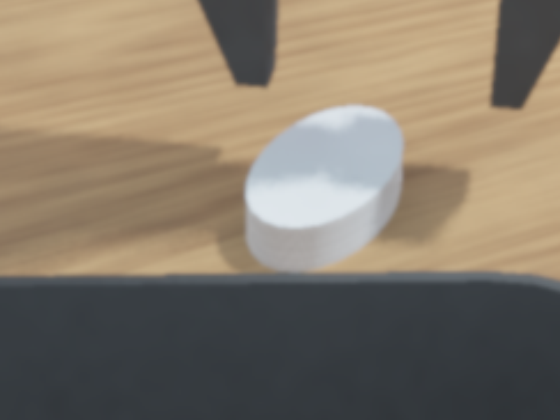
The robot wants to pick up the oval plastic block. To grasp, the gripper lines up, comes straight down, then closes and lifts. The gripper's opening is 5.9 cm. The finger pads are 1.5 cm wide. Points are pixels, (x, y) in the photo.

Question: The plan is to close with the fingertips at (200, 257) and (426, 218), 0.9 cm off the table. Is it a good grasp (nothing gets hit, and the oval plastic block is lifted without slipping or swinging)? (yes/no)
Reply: no
